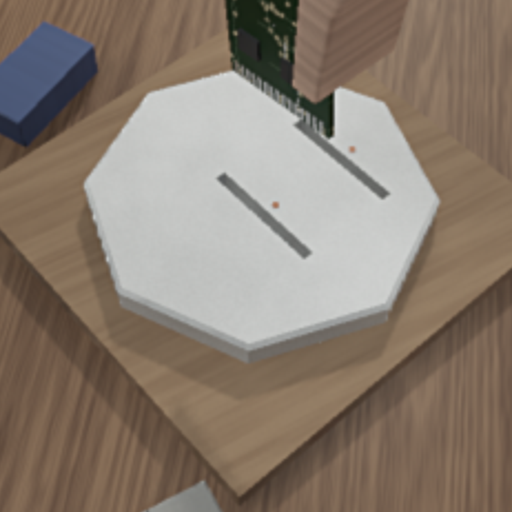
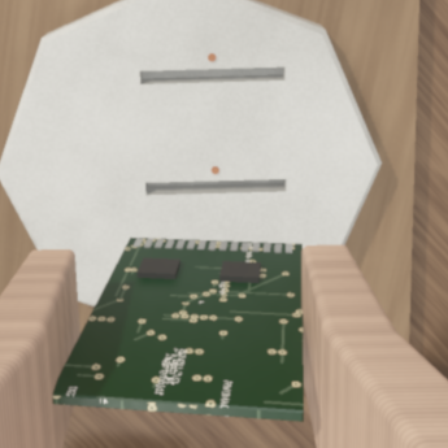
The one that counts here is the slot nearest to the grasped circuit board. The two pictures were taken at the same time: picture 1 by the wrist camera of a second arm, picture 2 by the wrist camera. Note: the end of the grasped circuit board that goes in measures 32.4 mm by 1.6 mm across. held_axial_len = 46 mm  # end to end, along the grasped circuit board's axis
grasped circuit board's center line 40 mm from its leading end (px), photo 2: (181, 379)
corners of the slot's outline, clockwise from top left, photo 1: (215, 178), (224, 171), (313, 252), (304, 259)
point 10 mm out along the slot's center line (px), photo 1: (263, 191)
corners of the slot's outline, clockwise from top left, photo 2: (145, 182), (286, 179), (286, 191), (145, 195)
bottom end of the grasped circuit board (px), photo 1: (281, 102)

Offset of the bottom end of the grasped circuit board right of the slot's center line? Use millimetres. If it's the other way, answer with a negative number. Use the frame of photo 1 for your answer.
3.1
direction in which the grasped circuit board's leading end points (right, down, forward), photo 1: [0.11, 0.62, 0.78]

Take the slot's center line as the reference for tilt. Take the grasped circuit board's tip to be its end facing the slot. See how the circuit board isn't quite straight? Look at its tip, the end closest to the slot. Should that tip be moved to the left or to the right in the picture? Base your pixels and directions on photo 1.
Left

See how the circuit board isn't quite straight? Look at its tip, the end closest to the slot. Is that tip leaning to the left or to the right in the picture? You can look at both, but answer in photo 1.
Right
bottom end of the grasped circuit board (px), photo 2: (215, 243)

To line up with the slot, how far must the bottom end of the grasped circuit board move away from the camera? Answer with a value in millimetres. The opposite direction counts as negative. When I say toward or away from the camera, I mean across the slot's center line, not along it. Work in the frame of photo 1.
-3.4

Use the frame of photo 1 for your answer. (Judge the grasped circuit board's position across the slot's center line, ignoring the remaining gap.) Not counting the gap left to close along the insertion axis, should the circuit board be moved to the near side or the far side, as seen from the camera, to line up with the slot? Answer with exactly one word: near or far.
near
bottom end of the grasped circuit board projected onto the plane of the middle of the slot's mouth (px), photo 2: (214, 169)
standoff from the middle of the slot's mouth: 39.2 mm

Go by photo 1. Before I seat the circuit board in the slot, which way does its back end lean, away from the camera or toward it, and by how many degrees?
Away from the camera, by 5.2 degrees.
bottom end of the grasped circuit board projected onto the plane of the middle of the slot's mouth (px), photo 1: (275, 204)
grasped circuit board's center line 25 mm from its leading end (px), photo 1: (276, 12)
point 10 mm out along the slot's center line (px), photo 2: (216, 203)
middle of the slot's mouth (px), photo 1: (263, 214)
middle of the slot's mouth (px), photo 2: (215, 187)
